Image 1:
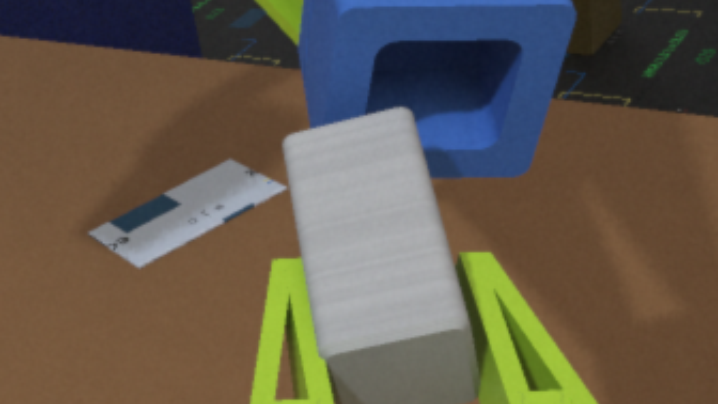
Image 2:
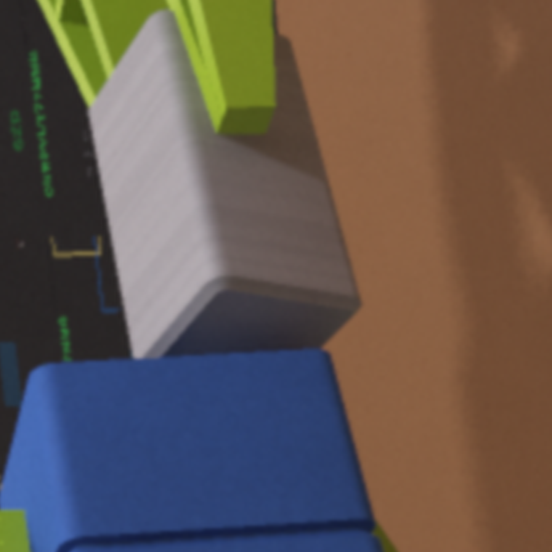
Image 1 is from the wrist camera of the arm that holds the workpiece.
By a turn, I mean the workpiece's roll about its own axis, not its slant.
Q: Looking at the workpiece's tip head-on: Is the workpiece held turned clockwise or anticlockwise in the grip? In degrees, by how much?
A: 17.0 degrees clockwise

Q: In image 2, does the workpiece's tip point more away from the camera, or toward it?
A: toward
